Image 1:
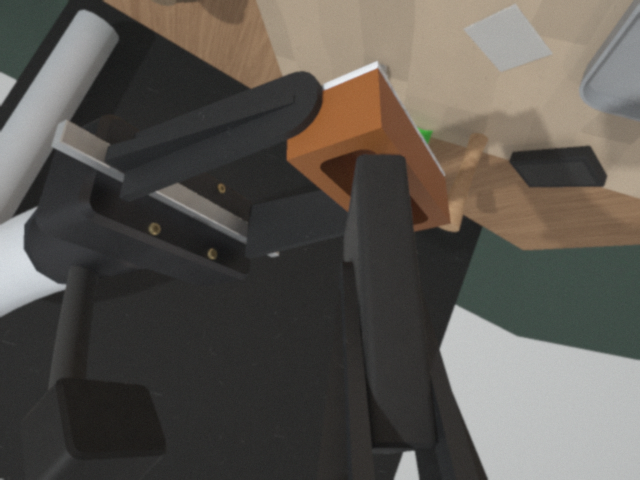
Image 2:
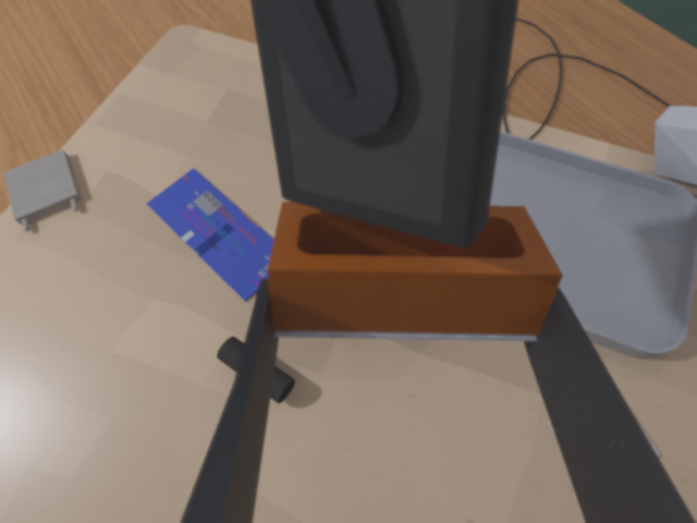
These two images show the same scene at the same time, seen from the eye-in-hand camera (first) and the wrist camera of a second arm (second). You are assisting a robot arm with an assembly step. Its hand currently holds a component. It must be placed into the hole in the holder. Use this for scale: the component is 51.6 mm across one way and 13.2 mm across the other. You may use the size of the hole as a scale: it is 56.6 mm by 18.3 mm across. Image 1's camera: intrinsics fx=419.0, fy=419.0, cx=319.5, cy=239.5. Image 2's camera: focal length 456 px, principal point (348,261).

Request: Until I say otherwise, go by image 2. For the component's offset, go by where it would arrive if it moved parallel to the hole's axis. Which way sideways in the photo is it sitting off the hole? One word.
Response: left
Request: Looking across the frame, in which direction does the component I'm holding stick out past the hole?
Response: To the left.
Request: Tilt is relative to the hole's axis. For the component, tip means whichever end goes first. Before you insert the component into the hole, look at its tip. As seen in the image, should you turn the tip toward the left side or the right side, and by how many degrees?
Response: The left side, 5 degrees
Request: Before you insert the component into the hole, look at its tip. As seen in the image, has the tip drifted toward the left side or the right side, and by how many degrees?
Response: The right side, 5 degrees
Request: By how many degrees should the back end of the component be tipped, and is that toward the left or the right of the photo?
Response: 5°, toward the right.
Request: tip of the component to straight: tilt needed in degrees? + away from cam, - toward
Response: +2°
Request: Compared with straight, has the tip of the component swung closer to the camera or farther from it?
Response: closer
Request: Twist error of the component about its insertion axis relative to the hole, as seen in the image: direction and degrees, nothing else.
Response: clockwise 32°
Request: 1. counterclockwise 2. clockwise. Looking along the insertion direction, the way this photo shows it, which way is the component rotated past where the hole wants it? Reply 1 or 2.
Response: 2
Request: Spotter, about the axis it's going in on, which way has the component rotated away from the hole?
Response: Clockwise
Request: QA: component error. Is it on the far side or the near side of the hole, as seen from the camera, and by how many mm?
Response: Near side, 1.5 mm
